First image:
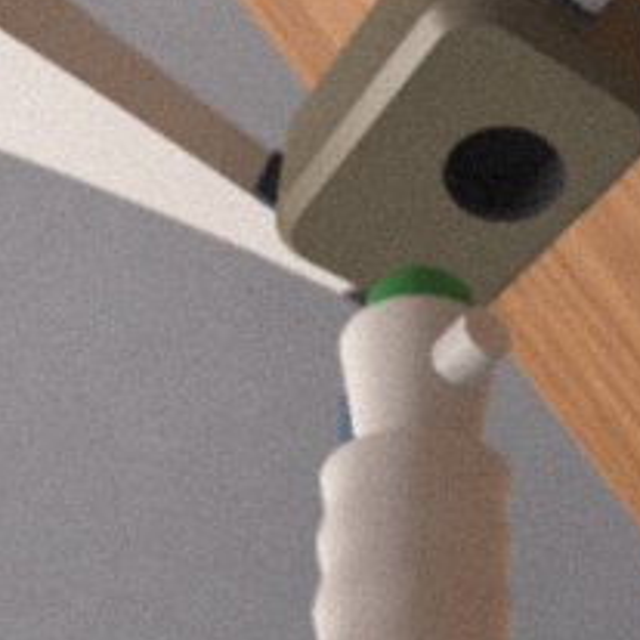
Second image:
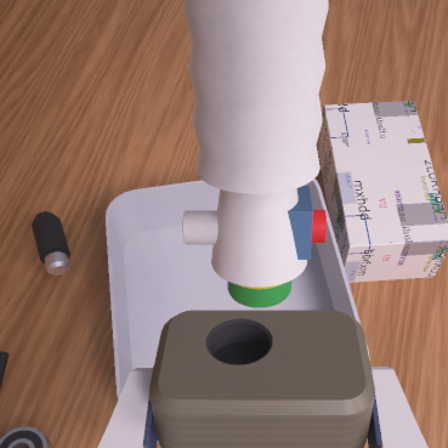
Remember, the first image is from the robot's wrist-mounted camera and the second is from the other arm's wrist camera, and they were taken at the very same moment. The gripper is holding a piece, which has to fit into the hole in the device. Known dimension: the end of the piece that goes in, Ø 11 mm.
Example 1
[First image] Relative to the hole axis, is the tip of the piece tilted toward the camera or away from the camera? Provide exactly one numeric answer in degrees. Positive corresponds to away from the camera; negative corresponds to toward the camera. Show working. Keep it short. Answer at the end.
If it were straight, the piece would be seen about 47° from end-on
It's seen about 48° from end-on
Its tail end leans 48 - 47 = 1° away from the camera, so its tip points toward the camera
Answer: -1
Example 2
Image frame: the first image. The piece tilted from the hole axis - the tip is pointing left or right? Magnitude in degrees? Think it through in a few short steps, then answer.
Tip at [421, 302]
30 mm back along its center line: [416, 551]
If it were straight, that would be at [402, 547]
The difference has a component of 13.6 px right
At about 10.76 px/mm, that's 13.6 / 10.76 = 1.3 mm
Its tail end leans asin(1.3 / 30) = 2° that way, so its tip points left
Answer: 2° left
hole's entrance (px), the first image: [504, 176]
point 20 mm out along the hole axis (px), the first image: [498, 316]
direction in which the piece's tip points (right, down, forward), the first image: [0.02, -0.89, 0.45]
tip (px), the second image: [259, 289]
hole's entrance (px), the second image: [239, 340]
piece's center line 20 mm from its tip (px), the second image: [258, 182]
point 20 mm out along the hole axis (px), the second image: [236, 260]
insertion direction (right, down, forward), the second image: [0.00, 0.78, 0.63]
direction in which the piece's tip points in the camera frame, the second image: [0.01, 0.81, 0.59]
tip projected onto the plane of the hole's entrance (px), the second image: [260, 365]
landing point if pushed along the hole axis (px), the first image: [431, 172]
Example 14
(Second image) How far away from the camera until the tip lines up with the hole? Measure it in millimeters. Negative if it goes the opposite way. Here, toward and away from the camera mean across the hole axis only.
6.9
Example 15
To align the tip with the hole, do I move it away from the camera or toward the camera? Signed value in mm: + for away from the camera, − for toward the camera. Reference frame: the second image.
6.9
